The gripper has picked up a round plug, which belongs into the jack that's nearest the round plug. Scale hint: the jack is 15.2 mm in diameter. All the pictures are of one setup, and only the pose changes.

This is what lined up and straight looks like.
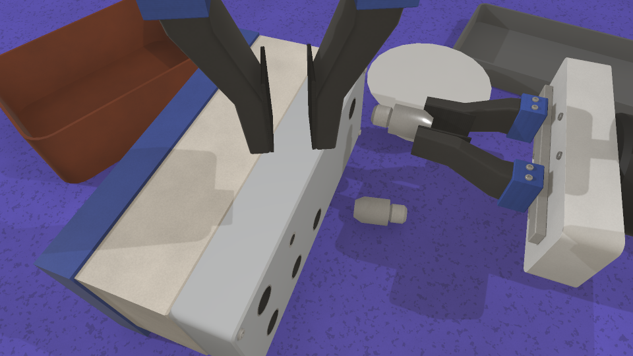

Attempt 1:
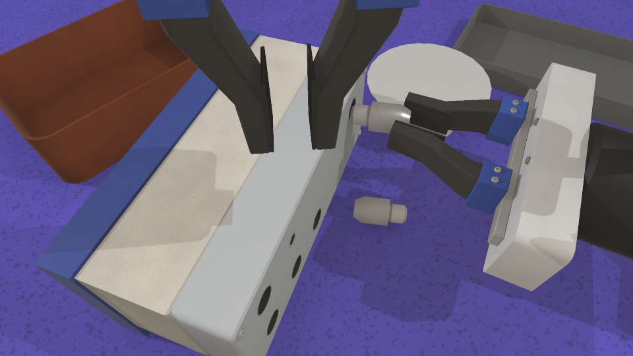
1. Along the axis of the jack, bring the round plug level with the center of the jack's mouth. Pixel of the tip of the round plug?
(350, 113)

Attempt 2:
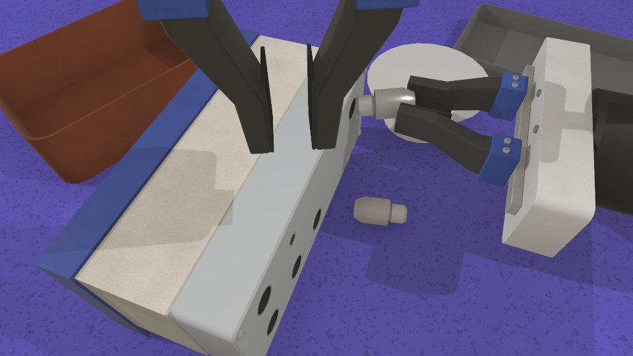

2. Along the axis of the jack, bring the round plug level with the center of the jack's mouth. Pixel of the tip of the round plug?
(352, 105)

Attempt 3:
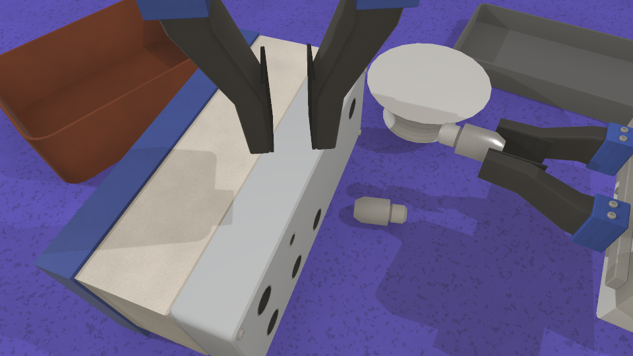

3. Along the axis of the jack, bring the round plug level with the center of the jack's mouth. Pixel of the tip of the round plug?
(352, 110)

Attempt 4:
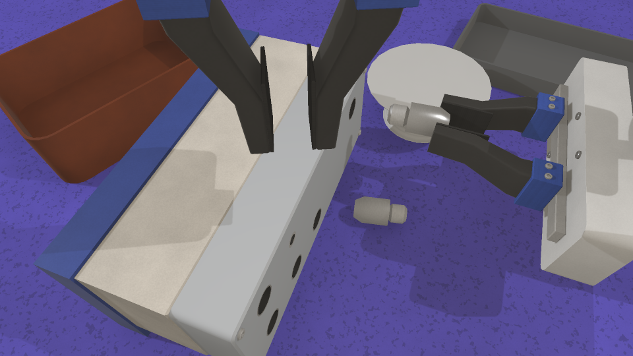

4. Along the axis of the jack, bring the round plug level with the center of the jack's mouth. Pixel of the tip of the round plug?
(353, 105)
